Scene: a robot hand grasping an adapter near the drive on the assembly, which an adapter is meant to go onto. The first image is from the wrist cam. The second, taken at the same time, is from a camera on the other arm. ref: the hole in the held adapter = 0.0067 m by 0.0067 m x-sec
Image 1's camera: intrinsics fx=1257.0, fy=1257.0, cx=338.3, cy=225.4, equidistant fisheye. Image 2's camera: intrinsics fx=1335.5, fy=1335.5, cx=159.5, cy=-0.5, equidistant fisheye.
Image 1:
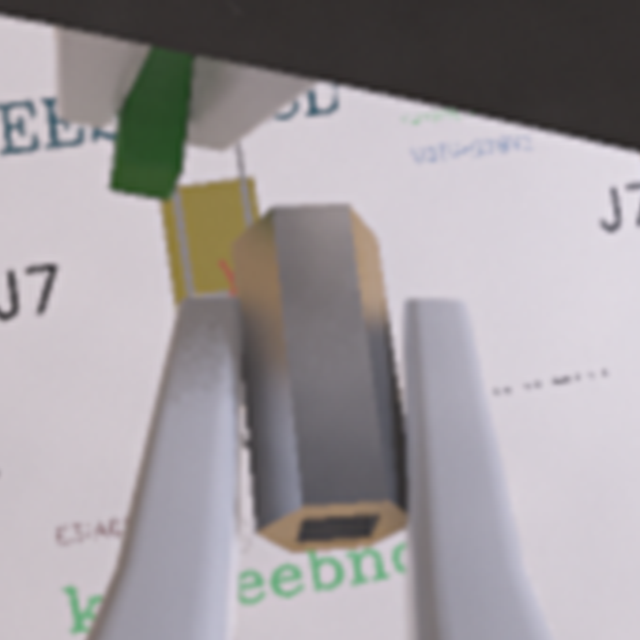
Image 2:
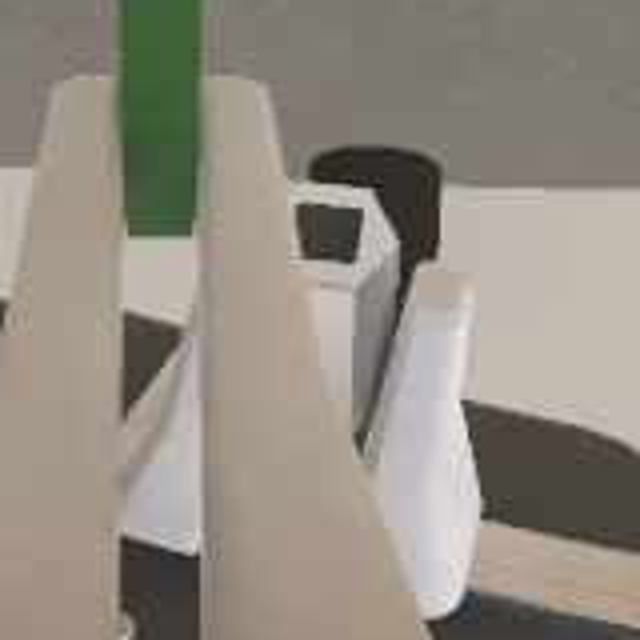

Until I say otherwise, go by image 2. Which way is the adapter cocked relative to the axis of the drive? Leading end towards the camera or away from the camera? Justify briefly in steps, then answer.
Leading end at [325, 232]
20 mm back along its center line: [327, 344]
If it were straight, that would be at [307, 335]
The difference has a component of 8.4 px towards the camera
At about 8.05 px/mm, that's 8.4 / 8.05 = 1.0 mm
Its tail end leans asin(1.0 / 20) = 3° that way, so its leading end points away from the camera
Answer: away
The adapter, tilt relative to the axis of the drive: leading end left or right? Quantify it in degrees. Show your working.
Leading end at [325, 232]
20 mm back along its center line: [327, 344]
If it were straight, that would be at [307, 335]
The difference has a component of 20.3 px right
At about 9.29 px/mm, that's 20.3 / 9.29 = 2.2 mm
Its tail end leans asin(2.2 / 20) = 6° that way, so its leading end points left
Answer: left, 6°
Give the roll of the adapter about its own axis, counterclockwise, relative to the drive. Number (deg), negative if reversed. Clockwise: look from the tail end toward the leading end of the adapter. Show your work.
Across its leading end, its midline runs from [257, 225] to [395, 239]
Matched to the drive, that would run from [256, 237] to [395, 227]
So it's rolled about 13° counterclockwise
Answer: 13
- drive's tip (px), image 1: [145, 183]
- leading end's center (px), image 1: [304, 237]
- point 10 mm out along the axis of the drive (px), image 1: [135, 276]
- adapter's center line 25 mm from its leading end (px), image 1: [332, 482]
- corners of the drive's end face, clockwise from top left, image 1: [122, 163], [178, 173], [166, 202], [112, 192]
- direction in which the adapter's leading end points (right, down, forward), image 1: [-0.11, -0.84, 0.53]
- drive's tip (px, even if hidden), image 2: [159, 212]
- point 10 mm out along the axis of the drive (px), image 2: [159, 268]
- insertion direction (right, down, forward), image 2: [0.00, -0.69, -0.72]
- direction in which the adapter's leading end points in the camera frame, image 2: [-0.10, -0.73, -0.67]
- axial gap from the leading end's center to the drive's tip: 3.0 mm
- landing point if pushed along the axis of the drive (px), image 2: [329, 214]
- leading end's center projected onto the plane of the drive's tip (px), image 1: [305, 210]
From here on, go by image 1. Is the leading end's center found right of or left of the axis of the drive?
right
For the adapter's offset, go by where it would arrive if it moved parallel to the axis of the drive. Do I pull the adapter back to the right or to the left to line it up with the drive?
left
